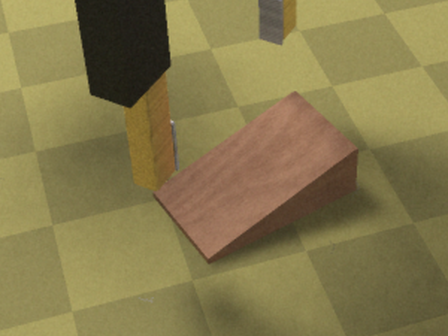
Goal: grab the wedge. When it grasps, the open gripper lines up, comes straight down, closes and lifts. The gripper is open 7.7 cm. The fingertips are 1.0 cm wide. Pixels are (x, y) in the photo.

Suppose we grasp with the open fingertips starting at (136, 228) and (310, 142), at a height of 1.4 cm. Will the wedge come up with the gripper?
No
